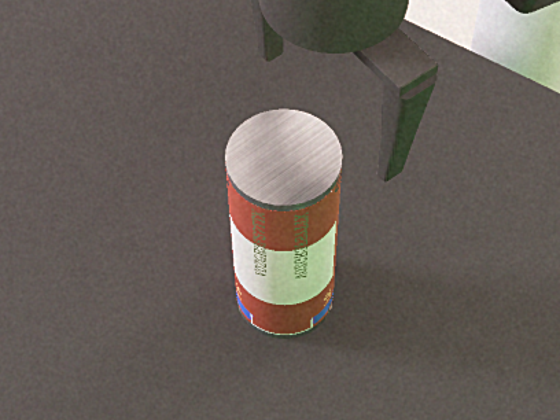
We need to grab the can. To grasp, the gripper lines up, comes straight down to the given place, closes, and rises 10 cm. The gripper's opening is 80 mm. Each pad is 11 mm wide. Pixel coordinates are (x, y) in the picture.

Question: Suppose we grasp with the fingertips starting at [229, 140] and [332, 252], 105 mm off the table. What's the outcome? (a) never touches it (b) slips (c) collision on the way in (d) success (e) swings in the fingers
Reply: d
